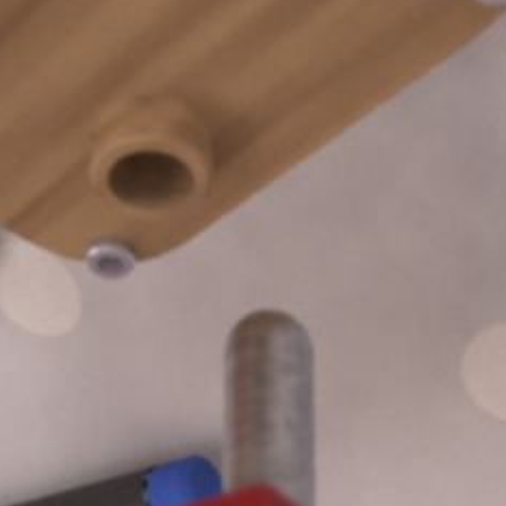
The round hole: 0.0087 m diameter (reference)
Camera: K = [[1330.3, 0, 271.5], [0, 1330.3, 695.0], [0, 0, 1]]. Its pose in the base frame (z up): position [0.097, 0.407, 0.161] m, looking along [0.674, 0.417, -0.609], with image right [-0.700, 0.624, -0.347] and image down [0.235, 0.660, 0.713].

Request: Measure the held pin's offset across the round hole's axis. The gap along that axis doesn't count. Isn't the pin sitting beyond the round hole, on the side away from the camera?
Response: No
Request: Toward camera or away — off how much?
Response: 7 mm toward the camera.
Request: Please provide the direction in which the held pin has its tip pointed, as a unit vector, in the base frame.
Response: [0.00, -0.49, -0.87]
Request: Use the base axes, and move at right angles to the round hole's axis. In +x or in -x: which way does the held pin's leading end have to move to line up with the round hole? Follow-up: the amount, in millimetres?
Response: +x, 13 mm
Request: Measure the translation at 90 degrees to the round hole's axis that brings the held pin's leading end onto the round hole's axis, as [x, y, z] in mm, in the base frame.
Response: [12.9, -3.0, 1.7]
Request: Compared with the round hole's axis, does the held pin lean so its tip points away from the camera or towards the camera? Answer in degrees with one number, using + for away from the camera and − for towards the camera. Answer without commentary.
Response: 0
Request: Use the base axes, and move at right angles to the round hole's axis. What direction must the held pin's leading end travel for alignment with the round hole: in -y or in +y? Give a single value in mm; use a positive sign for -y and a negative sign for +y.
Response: 3
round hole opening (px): [151, 181]
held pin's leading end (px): [268, 318]
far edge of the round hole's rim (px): [153, 211]
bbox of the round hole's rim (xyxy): [107, 150, 195, 211]
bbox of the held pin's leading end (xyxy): [248, 305, 288, 329]
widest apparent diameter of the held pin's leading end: 40 px
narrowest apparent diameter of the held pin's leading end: 24 px
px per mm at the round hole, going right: 10.2
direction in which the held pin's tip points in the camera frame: [0.00, -0.95, 0.33]
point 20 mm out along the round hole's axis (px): [146, 356]
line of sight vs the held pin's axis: 55°
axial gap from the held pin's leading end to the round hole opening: 21 mm
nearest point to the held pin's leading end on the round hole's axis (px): [146, 361]
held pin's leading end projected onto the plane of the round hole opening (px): [267, 131]
